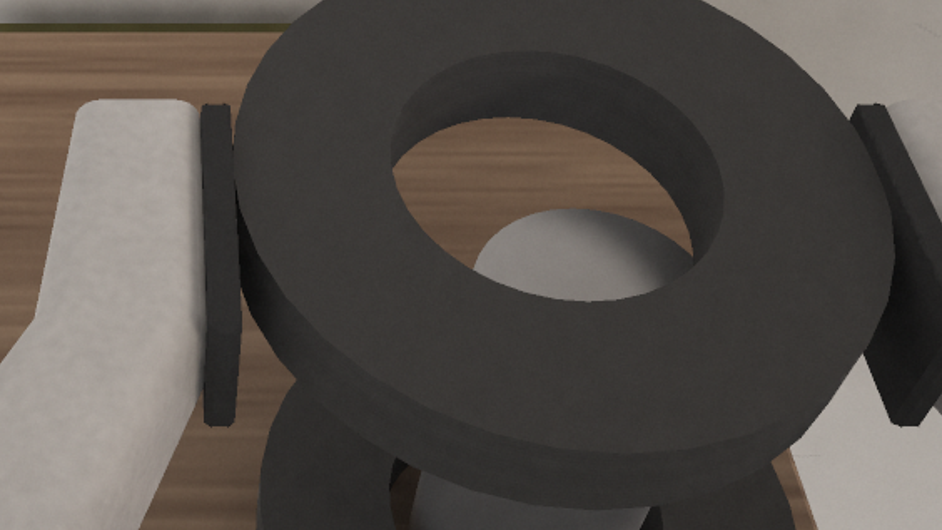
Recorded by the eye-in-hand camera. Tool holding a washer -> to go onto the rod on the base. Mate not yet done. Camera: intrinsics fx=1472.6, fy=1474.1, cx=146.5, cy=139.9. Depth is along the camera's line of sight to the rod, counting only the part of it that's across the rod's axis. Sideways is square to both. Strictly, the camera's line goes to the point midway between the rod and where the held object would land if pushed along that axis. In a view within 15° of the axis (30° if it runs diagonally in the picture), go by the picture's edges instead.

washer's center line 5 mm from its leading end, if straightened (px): (547, 183)
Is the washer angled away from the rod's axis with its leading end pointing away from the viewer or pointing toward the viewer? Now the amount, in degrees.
away, 1.5°
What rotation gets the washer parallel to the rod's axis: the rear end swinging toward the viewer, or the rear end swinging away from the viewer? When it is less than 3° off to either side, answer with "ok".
ok
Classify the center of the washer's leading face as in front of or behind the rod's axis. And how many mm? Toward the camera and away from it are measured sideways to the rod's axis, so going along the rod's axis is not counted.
behind, 4 mm
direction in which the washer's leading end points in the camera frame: [-0.01, 0.67, 0.75]
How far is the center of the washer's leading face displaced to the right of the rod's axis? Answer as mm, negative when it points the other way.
-5
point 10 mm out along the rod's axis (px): (633, 204)
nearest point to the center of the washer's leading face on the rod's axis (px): (600, 295)
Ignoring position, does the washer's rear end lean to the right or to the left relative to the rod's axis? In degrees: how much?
right, 1.3°
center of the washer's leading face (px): (533, 232)
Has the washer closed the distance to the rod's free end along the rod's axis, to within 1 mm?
yes
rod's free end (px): (597, 303)
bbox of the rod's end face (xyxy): [470, 209, 726, 409]
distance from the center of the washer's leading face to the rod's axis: 6 mm
